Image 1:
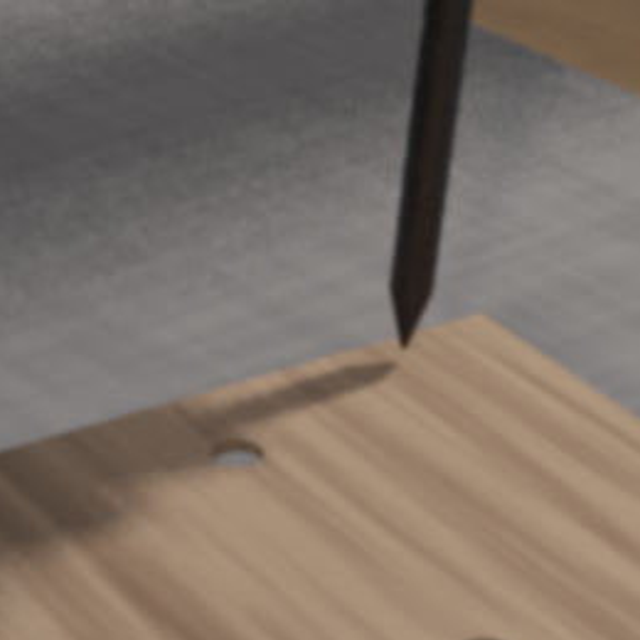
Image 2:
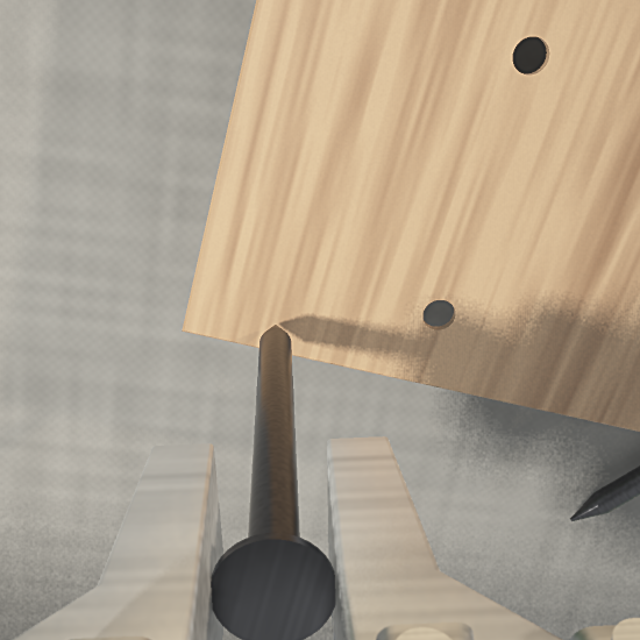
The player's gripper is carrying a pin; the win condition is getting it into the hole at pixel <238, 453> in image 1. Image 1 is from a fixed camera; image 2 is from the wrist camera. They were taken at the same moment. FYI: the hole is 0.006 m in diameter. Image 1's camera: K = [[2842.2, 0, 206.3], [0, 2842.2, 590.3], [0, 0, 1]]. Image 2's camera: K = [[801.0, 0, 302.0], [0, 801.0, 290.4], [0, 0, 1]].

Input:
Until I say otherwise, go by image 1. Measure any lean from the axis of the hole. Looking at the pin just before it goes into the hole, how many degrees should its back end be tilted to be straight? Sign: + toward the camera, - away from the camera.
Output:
-3°

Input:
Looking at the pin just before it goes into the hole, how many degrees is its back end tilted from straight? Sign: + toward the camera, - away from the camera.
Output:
+3°

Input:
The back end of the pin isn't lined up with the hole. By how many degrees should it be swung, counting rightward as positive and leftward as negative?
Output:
-4°

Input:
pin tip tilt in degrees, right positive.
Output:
-4

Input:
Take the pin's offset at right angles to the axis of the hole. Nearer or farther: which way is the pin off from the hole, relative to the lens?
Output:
Farther

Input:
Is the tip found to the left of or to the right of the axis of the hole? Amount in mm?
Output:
18 mm right

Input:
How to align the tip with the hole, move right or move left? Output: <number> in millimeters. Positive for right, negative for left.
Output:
-18

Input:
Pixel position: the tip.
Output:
(403, 348)

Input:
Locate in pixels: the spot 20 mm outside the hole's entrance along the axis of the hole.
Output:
(241, 292)

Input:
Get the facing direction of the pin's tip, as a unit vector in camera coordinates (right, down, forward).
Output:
[-0.07, 0.81, 0.59]

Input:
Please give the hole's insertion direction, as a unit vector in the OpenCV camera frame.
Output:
[-0.01, 0.84, 0.54]

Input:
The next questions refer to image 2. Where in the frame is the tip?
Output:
(275, 326)

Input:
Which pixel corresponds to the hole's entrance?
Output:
(439, 315)

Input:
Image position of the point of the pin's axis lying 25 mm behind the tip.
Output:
(275, 384)

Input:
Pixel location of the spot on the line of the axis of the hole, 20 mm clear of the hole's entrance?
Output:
(462, 366)

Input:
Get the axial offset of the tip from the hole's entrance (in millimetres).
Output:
2

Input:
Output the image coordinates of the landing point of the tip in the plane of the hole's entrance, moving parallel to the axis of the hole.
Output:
(275, 322)

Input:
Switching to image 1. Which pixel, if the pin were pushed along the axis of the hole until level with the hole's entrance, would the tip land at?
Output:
(402, 361)
